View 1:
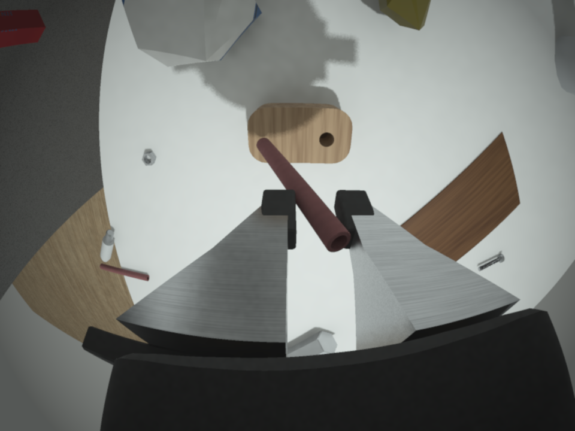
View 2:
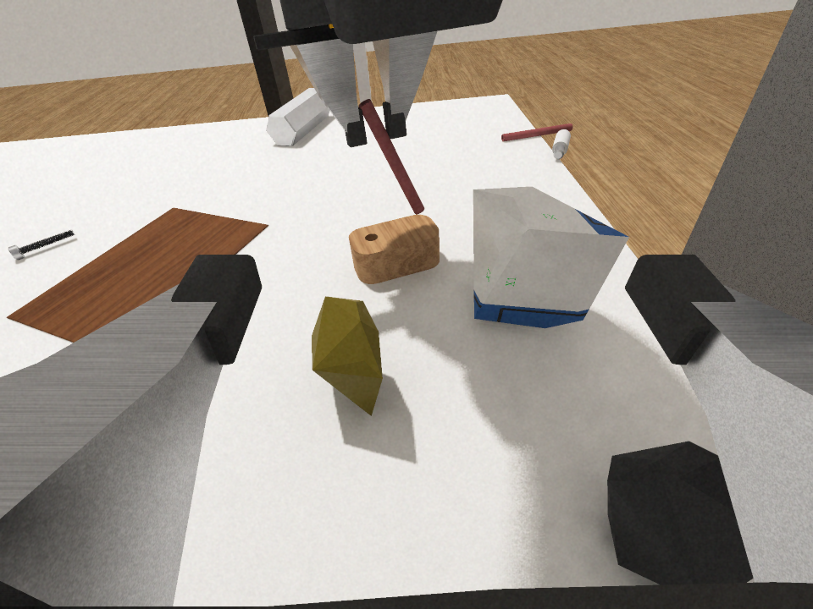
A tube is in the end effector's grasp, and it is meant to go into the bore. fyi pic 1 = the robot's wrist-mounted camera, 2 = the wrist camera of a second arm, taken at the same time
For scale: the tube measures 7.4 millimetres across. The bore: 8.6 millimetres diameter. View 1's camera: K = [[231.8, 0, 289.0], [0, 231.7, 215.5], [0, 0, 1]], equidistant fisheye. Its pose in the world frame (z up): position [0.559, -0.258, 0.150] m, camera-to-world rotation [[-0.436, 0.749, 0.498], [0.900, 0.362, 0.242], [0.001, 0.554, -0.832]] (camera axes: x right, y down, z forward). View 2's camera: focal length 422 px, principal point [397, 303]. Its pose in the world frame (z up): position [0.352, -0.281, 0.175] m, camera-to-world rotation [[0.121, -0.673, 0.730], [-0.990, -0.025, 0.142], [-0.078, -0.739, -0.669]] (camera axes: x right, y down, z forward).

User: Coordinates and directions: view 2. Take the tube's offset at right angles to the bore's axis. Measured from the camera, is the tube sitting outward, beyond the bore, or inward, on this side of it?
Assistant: Outward
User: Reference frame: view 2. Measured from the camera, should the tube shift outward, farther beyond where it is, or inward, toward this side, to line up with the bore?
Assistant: Inward
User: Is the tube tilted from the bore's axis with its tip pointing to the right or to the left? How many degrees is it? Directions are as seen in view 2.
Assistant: right, 21°
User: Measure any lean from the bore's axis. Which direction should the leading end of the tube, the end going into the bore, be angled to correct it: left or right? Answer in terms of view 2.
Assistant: left
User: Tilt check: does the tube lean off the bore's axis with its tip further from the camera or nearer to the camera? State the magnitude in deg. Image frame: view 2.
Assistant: further, 1°
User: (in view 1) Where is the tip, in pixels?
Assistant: [263, 144]
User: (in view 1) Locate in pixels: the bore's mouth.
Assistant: [326, 139]
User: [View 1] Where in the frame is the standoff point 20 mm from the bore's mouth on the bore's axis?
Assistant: [332, 150]
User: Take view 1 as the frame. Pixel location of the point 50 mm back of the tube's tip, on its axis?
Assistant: [302, 194]
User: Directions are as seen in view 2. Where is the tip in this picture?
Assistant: [419, 210]
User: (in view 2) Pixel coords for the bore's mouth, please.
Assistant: [371, 237]
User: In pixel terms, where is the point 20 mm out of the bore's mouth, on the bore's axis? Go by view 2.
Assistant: [367, 210]
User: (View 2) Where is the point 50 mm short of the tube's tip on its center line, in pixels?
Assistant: [384, 142]
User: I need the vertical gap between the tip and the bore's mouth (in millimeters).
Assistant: 11.1 mm
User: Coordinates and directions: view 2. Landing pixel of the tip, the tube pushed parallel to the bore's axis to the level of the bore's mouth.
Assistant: [420, 225]
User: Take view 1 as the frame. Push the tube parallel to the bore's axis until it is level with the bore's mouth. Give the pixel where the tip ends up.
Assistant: [265, 139]
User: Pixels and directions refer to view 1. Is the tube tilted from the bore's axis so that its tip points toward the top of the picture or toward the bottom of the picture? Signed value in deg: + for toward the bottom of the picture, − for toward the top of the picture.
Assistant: -5
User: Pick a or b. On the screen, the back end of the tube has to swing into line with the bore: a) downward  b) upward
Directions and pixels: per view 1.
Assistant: b
